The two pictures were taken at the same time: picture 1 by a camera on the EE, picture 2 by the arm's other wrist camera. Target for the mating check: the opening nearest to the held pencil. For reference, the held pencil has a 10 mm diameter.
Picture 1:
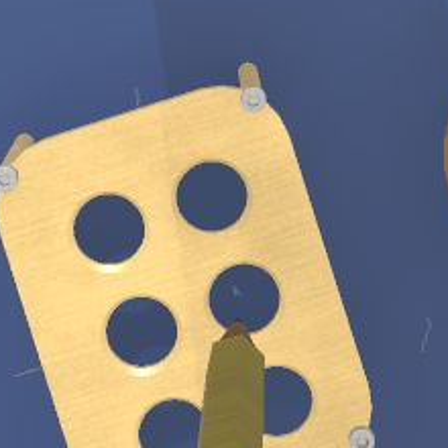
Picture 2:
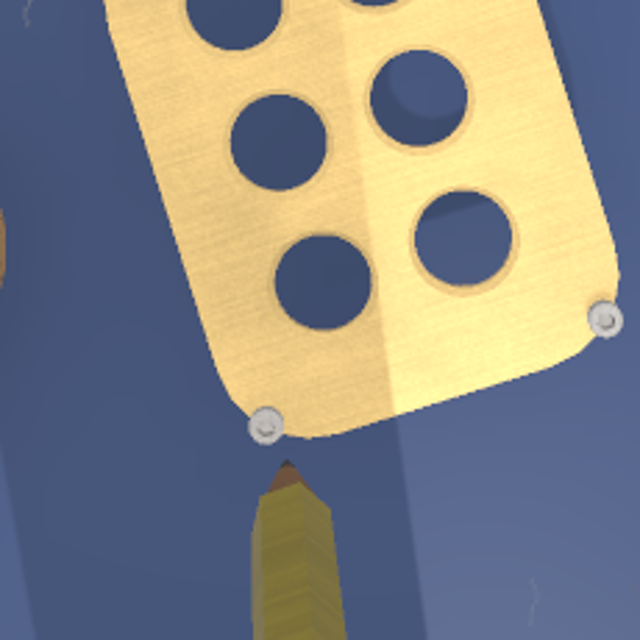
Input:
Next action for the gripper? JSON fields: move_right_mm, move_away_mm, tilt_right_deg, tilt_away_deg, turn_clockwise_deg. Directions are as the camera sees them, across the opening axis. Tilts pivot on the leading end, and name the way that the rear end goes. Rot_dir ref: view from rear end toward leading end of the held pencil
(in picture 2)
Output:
{"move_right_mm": 3.8, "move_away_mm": -1.3, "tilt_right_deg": -4, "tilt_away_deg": 0, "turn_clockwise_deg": 0}
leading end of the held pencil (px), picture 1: (238, 320)
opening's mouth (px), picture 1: (211, 198)
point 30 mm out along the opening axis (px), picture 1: (213, 255)
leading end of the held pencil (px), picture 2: (286, 463)
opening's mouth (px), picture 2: (323, 285)
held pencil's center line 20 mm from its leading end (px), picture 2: (293, 553)
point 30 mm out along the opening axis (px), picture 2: (320, 361)
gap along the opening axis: 58 mm
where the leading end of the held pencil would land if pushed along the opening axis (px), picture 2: (300, 291)
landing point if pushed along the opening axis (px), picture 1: (228, 194)

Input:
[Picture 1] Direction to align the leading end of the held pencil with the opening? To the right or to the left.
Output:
left

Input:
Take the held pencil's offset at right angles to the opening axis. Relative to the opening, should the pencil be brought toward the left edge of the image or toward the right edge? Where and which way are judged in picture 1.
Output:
It should be brought toward the left edge.
